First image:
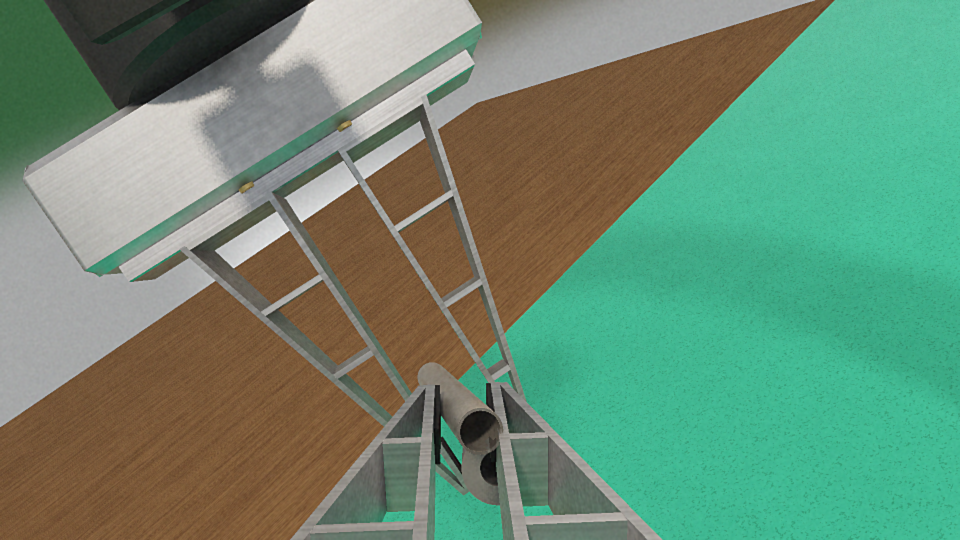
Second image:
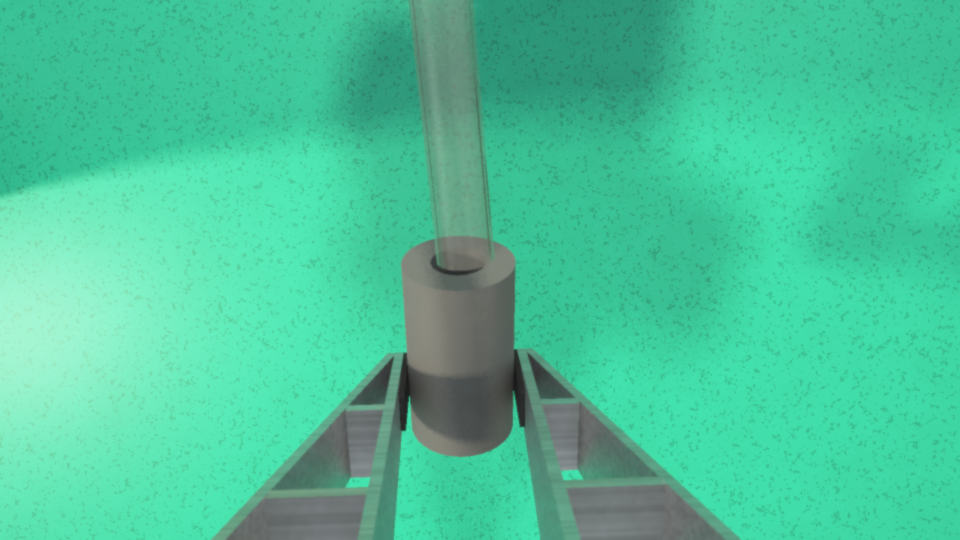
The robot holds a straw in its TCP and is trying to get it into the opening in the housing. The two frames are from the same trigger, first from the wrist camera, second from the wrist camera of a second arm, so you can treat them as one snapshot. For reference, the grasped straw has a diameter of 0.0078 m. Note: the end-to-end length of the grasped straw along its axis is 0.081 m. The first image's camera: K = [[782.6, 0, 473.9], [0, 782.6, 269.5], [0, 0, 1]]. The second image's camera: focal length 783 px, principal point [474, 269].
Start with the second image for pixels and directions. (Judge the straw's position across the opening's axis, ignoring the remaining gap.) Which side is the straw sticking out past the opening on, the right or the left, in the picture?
right

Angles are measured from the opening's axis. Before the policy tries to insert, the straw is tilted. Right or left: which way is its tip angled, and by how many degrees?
Right, 4 degrees

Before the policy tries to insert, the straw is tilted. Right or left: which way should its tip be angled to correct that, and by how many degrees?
Left, 4 degrees

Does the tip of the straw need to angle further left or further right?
Further left

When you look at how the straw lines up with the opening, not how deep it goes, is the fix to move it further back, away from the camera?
Yes

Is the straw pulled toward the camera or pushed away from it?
pulled

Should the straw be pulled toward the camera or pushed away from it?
pushed

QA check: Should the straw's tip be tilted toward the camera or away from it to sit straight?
The tip should be tilted 9° away from the camera.
